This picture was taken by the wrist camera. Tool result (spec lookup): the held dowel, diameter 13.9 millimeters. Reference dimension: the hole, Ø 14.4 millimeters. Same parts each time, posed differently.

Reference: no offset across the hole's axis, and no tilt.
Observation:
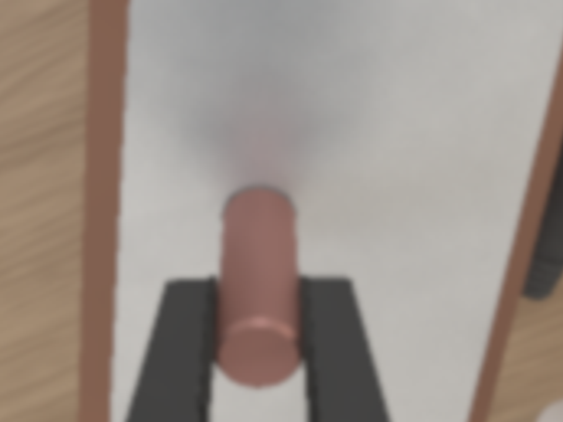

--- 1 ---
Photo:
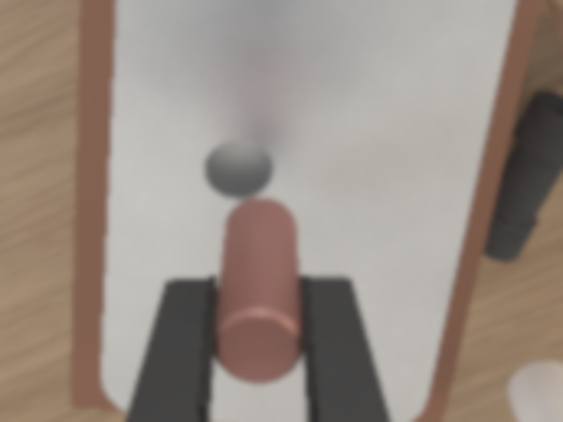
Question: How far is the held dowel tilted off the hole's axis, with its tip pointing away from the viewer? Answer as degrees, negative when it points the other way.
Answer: 5

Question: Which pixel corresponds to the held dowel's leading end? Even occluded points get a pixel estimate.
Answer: [260, 227]

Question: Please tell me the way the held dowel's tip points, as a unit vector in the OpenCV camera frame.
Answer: [0.00, -0.35, 0.94]

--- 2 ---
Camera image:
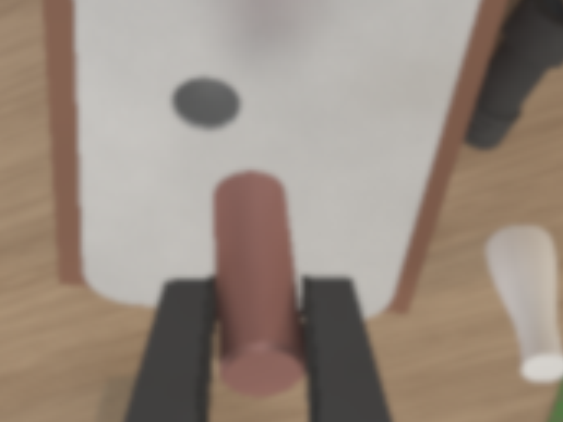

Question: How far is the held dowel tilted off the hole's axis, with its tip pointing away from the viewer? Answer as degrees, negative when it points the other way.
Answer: 2

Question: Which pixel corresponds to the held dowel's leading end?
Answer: [248, 194]

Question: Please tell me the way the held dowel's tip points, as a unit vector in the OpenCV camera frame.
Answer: [-0.07, -0.64, 0.77]

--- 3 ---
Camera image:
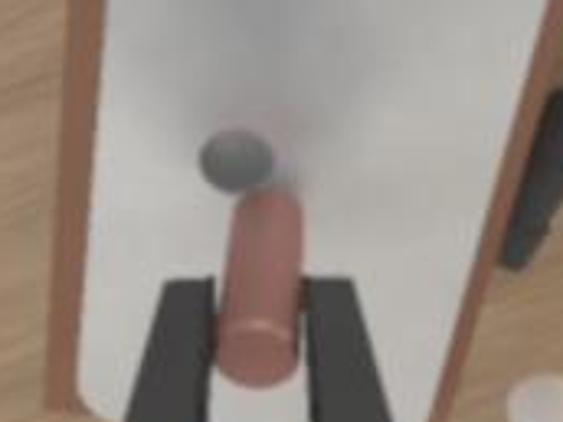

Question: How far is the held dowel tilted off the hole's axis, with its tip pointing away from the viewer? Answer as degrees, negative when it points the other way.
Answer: -1

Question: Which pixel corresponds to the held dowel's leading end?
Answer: [268, 215]

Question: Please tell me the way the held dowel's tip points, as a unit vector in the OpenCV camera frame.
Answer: [0.05, -0.45, 0.89]

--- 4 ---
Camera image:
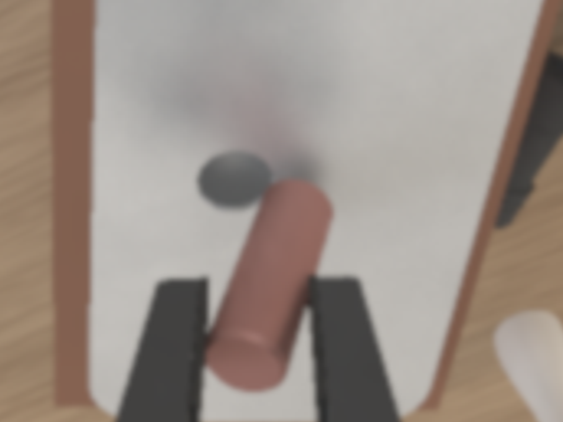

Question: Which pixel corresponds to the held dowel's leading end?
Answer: [298, 205]

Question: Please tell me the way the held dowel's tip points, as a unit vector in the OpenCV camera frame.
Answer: [0.24, -0.54, 0.81]

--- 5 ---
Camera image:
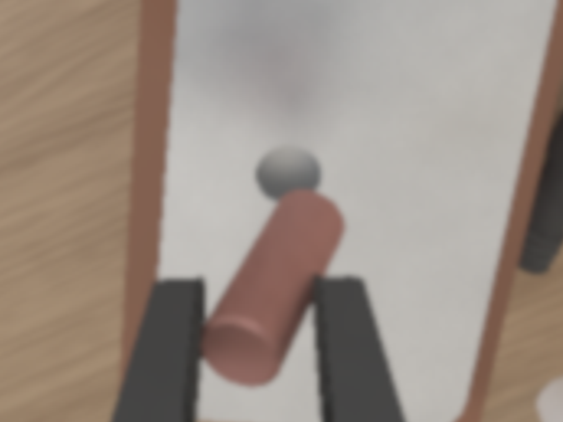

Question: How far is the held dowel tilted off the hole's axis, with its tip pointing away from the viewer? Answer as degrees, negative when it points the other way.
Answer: -3

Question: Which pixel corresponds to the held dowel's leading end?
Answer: [310, 218]

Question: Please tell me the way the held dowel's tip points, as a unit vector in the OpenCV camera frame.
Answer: [0.32, -0.43, 0.84]

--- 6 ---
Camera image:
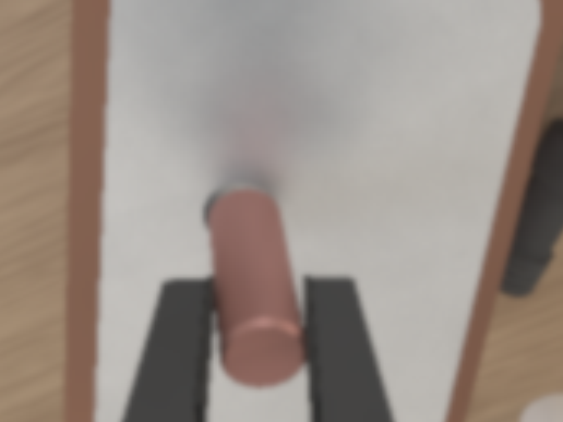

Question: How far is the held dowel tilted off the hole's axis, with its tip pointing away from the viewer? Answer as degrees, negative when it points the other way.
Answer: 0

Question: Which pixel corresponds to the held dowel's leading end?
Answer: [244, 217]

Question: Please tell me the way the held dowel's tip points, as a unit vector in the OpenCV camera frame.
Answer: [-0.10, -0.44, 0.89]

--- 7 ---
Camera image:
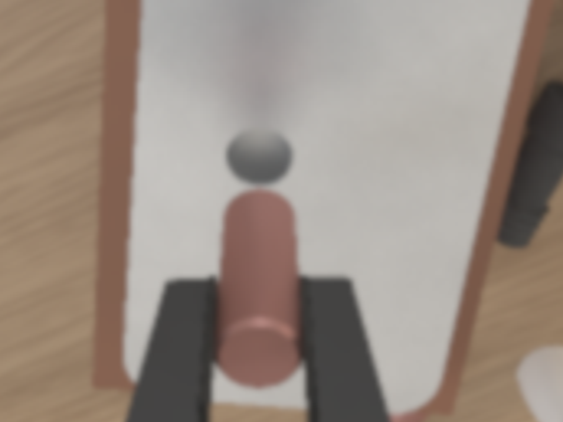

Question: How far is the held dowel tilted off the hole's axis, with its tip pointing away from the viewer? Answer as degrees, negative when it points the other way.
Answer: 0

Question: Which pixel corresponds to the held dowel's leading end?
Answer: [259, 217]

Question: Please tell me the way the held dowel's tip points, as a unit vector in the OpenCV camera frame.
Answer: [-0.01, -0.44, 0.90]
